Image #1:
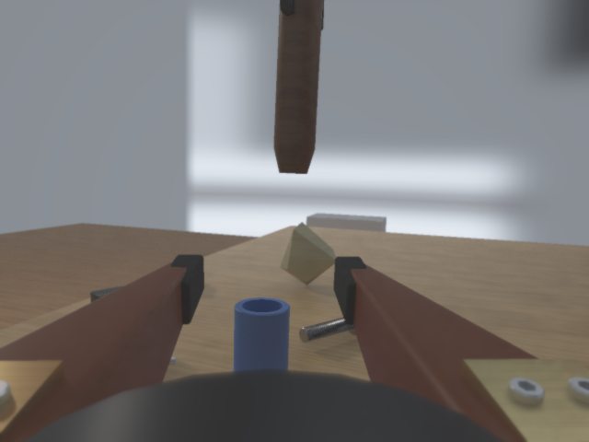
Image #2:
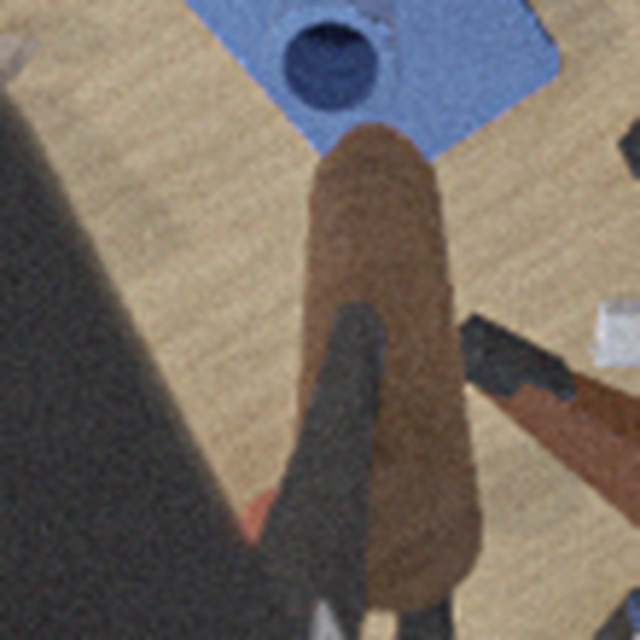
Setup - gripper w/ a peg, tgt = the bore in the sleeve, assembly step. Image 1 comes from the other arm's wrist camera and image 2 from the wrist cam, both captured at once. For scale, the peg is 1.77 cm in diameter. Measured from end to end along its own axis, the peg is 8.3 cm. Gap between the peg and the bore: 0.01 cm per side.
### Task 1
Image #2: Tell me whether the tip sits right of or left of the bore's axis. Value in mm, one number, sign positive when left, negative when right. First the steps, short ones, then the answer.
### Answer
Tip at (374, 160), bore at (331, 68)
Gap along the axis ≈ 58.4 mm
Pushed straight in, it lands at (370, 18)
Its miss has a component of 38.7 px right
Scale that way ≈ 5.58 px/mm
Offset = 38.7 / 5.58 = 6.9 mm
Answer: -6.9

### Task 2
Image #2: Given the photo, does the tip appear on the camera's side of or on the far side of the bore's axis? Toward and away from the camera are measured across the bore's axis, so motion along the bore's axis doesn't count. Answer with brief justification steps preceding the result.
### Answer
Image #2: tip at (374, 160), bore at (331, 68)
Image #1: tip at (293, 173), bore at (262, 305)
Let g be the gap along the axis, d the offset away from image #2's camera, and s the offset to the right in image #2
s ≈ 6.9 mm
In image #2 it looks 12.6 mm out along the axis: 0.37 g + 0.93 d - 0.03 s = 12.6
In image #1 it looks 55.3 mm out along the axis: 0.95 g - 0.17 d - 0.26 s = 55.3
Solving: g = 58.4 mm, d = -9.5 mm
Answer: camera's side

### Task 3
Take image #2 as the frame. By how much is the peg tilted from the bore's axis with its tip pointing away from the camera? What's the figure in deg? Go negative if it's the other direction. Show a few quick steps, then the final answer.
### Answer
If it were straight, the peg would be seen about 26° from end-on
It's seen about 25° from end-on
Its rear end leans 26 - 25 = 1° towards the camera, so its tip points away from the camera
Answer: 1

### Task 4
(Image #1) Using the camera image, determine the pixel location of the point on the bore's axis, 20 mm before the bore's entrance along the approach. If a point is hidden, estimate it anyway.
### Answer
(263, 261)

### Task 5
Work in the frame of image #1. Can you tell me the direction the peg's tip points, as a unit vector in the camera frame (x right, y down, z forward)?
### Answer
[-0.05, 0.99, 0.10]

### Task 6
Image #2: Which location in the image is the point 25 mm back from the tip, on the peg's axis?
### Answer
(377, 242)

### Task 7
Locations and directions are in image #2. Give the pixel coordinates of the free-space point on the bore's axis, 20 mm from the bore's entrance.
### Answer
(329, 112)

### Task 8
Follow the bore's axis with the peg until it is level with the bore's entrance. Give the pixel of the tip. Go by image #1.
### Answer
(289, 306)
